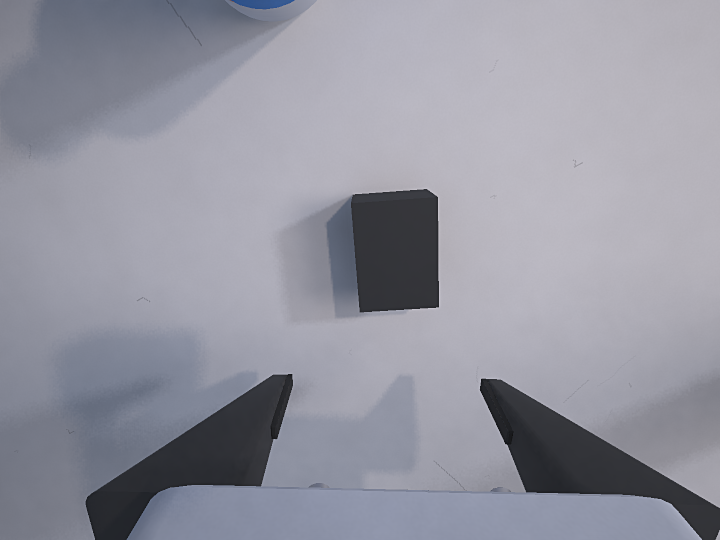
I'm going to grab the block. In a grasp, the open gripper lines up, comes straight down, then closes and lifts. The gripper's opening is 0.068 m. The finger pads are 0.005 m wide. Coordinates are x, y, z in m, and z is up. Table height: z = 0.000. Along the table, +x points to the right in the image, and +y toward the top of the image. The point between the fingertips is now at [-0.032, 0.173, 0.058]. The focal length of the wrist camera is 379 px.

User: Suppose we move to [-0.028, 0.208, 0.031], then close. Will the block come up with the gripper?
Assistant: No
